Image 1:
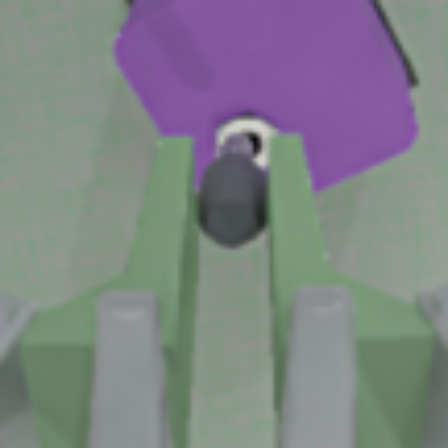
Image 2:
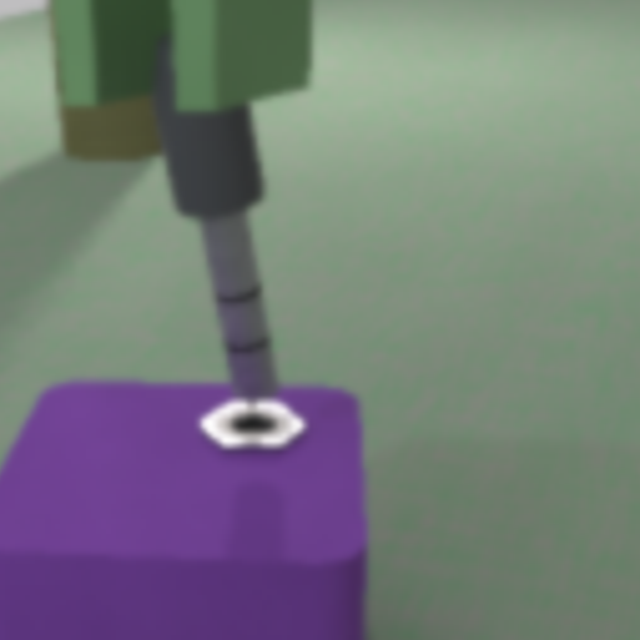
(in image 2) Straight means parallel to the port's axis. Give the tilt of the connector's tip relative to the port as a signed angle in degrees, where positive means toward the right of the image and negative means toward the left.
+8.9°
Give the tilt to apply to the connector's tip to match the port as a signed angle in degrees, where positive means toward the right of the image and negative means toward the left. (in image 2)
-8.9°
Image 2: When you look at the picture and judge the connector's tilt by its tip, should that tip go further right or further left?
The tip should go further left.
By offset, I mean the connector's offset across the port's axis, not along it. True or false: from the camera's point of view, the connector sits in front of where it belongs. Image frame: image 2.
True
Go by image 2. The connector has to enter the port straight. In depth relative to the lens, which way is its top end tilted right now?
Toward the lens
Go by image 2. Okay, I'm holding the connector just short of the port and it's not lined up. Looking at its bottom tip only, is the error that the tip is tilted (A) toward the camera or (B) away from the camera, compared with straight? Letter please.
B
